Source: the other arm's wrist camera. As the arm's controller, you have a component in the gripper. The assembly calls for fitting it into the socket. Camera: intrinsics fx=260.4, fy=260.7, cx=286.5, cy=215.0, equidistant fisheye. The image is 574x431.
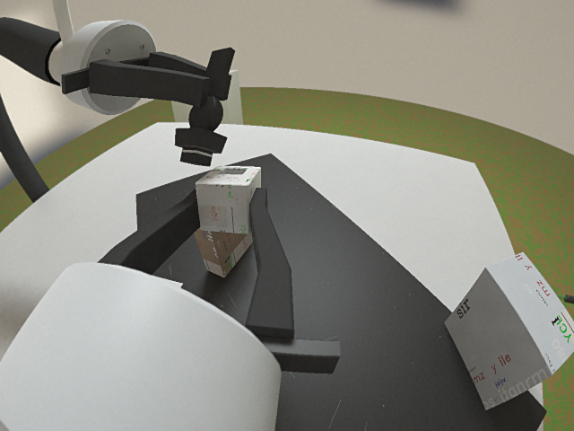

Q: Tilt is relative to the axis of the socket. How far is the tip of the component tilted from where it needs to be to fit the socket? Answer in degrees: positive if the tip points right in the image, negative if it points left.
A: -14°
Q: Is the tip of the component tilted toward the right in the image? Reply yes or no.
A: no
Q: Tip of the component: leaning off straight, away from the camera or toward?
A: Toward
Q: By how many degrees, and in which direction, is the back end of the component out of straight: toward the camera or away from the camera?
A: 17°, away from the camera
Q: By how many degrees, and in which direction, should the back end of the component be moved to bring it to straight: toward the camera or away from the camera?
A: 17°, toward the camera
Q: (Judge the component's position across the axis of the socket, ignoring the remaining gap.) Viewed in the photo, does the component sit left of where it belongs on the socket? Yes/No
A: Yes
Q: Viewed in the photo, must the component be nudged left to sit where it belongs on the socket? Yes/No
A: No
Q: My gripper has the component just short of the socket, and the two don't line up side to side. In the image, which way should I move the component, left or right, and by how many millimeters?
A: Right, 22.5 mm
